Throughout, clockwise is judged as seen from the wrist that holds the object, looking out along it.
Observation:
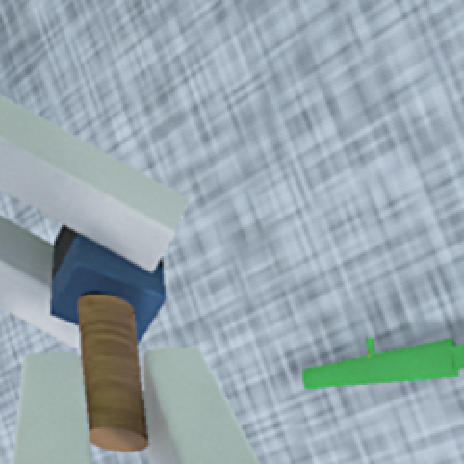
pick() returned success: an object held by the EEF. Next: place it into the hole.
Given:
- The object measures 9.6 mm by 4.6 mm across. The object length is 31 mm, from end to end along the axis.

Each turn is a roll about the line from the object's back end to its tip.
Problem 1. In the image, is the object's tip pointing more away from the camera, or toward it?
away

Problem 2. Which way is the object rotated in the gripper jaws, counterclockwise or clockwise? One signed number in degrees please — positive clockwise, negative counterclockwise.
+17

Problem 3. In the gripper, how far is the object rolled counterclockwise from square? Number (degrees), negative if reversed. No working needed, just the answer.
-17
